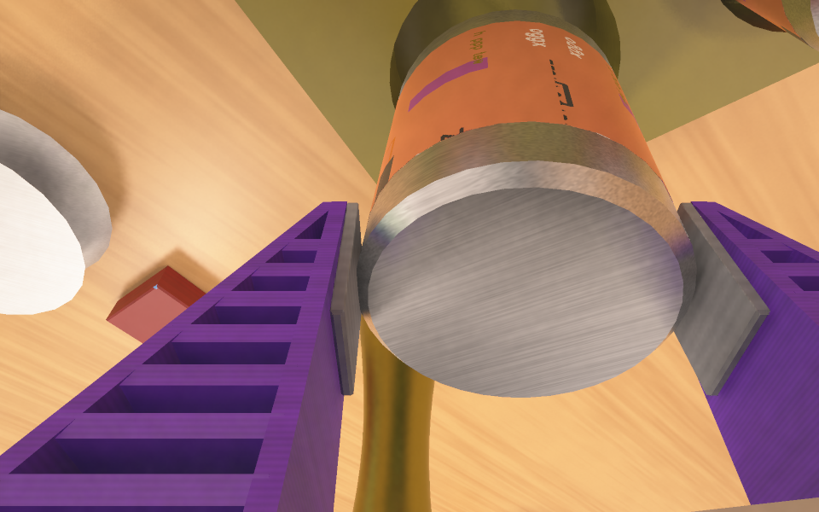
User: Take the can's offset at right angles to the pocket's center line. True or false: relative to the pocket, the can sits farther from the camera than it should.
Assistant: True
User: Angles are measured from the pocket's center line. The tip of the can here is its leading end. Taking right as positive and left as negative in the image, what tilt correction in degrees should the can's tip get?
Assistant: -5°
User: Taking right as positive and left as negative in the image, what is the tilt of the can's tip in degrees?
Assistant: 5°
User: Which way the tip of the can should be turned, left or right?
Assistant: It should be turned to the left.
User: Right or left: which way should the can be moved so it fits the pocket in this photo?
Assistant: right
